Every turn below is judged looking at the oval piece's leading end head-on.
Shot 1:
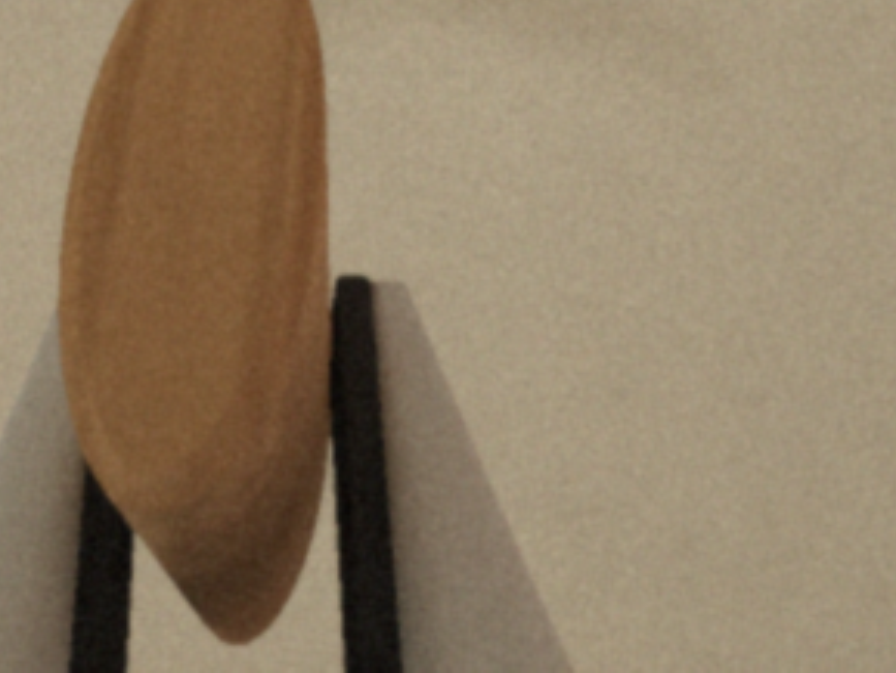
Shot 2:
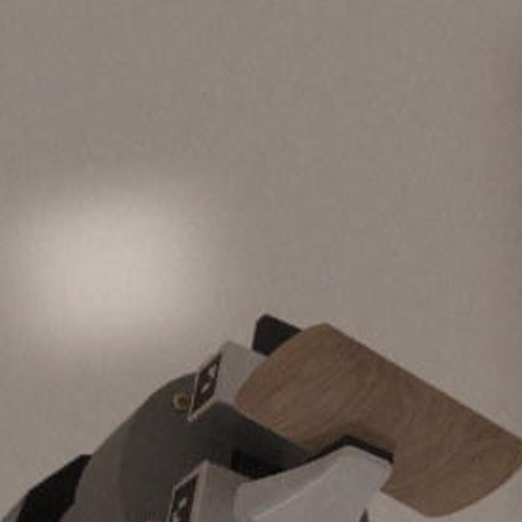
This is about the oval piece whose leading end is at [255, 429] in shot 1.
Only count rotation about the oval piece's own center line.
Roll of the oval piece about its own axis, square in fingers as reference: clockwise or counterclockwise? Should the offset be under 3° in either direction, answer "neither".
counterclockwise

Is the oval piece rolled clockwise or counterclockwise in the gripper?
counterclockwise
